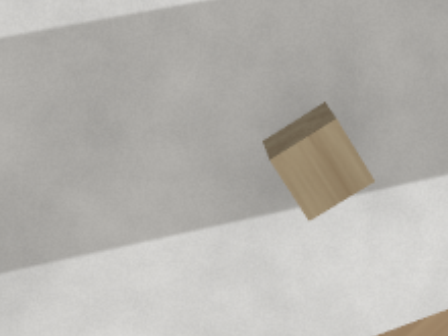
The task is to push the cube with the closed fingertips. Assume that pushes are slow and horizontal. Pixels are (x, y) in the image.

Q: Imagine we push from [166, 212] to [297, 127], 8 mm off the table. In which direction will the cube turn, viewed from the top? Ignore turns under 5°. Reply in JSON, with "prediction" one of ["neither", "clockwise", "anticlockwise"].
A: {"prediction": "clockwise"}
